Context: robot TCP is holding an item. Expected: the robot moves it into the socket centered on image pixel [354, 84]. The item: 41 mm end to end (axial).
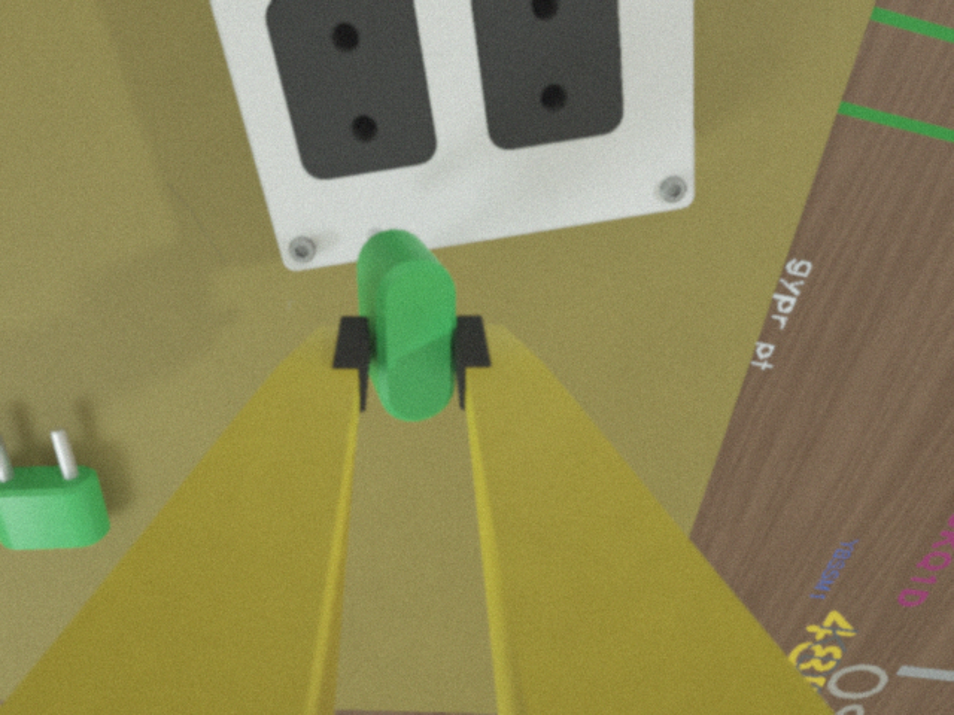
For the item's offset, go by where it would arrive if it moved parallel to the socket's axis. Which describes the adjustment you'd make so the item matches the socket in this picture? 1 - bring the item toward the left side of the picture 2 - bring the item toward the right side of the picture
1
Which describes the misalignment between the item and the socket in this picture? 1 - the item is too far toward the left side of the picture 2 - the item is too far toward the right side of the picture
2
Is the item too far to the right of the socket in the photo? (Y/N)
Y
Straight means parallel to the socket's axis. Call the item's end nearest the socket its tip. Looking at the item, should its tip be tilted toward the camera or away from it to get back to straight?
toward
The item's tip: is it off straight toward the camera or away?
Away, by 5°.
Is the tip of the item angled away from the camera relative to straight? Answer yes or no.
yes
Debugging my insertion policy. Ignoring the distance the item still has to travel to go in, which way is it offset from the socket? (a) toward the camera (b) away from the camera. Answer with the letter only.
b
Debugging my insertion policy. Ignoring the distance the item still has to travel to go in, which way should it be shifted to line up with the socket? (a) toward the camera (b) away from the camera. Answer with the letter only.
a
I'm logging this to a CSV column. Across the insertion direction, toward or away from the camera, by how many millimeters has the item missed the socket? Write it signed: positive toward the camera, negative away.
-38
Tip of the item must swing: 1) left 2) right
2
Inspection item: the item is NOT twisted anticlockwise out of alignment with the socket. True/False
True
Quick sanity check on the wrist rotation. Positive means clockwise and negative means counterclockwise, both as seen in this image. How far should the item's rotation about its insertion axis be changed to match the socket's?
-10°
